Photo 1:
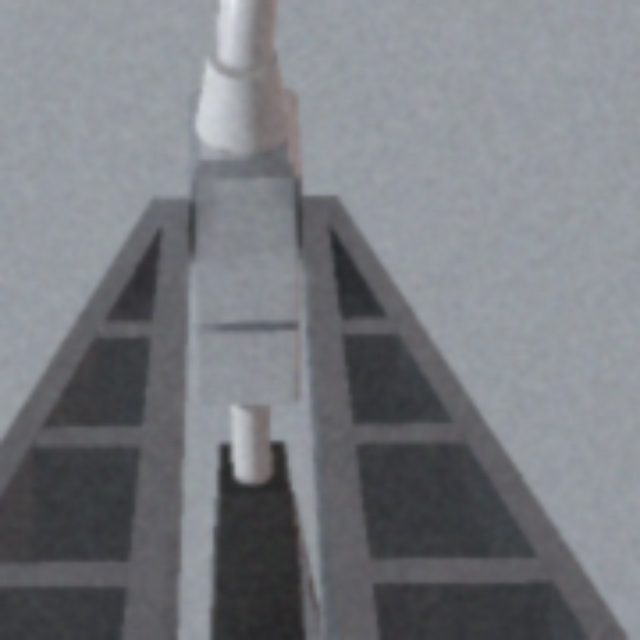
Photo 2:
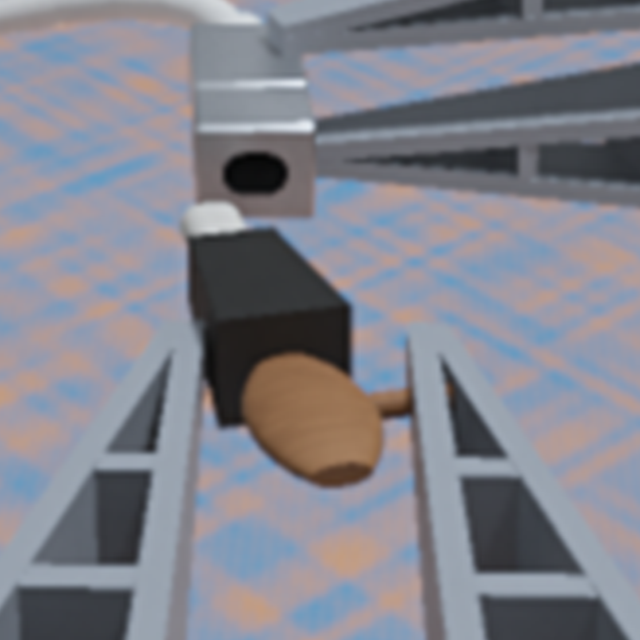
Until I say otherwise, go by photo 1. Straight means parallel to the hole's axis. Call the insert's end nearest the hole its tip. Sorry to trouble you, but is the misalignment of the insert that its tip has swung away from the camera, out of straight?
Yes
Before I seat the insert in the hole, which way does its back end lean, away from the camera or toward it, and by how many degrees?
Toward the camera, by 12 degrees.
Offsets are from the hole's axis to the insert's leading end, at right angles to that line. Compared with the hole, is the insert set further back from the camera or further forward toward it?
Further back
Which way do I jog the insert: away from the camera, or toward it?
toward
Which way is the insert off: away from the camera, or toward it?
away
